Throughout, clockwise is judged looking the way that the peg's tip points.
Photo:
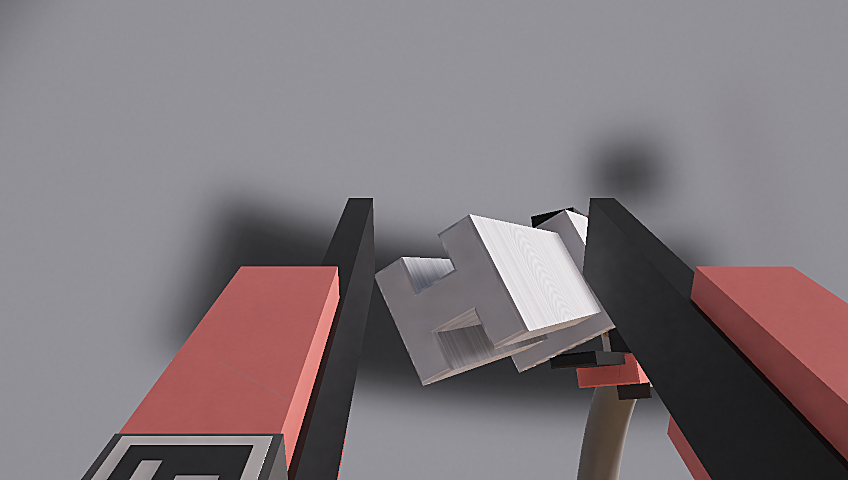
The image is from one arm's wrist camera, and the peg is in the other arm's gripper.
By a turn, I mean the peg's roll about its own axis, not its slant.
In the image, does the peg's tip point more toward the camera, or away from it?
Toward
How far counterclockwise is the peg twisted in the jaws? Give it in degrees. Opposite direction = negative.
-19
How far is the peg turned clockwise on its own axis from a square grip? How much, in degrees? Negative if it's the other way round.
19
